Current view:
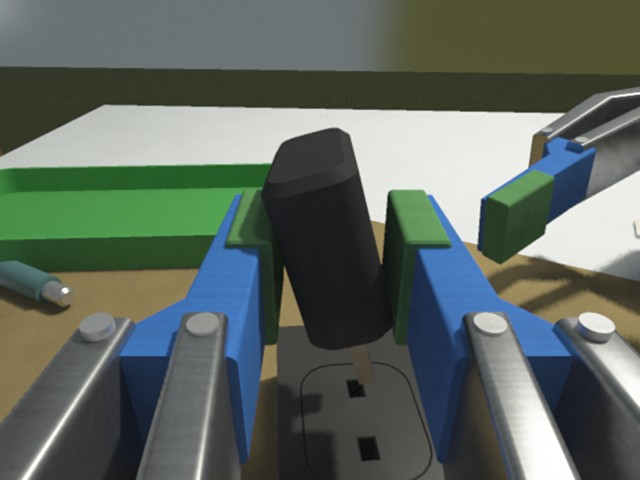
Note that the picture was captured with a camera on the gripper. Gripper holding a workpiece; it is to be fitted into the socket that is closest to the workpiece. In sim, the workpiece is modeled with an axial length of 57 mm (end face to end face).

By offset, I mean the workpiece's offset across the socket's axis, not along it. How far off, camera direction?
1.9 mm too far from the camera.

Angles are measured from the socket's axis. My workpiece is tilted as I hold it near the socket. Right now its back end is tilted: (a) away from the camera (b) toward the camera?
a

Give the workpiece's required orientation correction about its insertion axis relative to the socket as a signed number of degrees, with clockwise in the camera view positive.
-5°

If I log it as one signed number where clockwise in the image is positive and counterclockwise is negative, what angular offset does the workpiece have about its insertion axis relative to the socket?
5°

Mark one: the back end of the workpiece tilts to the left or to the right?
left

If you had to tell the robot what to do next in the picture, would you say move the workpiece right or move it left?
I'd say move it right.

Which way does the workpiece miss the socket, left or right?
left
